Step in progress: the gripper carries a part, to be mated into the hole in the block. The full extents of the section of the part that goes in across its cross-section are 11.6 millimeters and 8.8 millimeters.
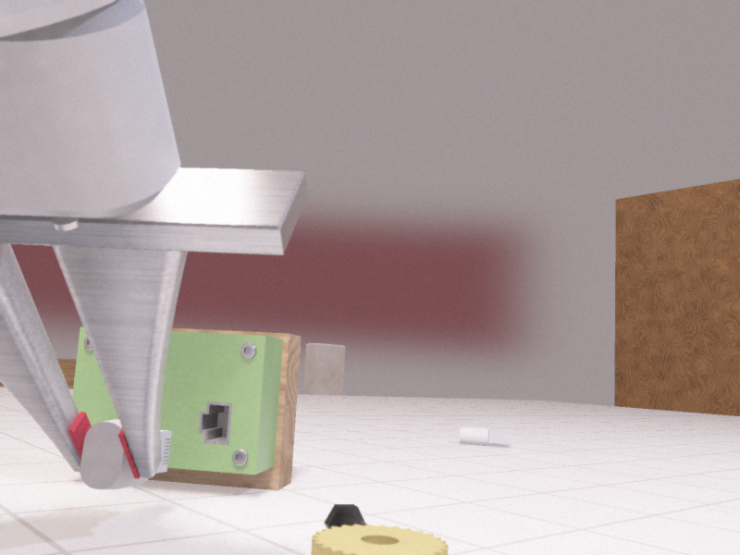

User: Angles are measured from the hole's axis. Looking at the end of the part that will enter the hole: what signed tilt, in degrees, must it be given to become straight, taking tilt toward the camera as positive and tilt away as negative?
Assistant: 2°
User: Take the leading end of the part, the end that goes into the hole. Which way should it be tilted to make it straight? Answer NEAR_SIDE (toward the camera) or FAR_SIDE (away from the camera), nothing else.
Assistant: NEAR_SIDE
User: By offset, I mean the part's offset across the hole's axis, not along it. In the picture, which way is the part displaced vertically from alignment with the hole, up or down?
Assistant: Down
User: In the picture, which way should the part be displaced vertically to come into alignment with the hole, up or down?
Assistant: Up
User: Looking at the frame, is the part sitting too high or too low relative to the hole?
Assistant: Too low
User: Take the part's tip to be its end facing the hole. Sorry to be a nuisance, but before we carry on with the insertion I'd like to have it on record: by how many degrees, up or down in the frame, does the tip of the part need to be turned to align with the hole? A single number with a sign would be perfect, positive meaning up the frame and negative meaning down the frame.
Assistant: +3°
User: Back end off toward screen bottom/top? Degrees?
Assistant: Toward screen top, 3°
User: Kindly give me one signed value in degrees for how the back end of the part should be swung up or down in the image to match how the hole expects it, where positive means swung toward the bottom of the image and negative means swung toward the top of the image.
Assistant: +3°
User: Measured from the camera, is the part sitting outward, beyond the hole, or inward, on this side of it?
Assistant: Outward
